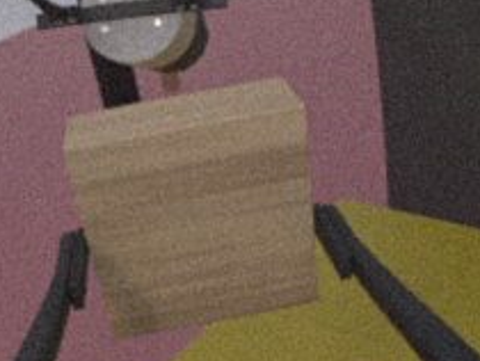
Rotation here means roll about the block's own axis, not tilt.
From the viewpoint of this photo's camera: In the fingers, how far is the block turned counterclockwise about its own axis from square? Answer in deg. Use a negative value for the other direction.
5
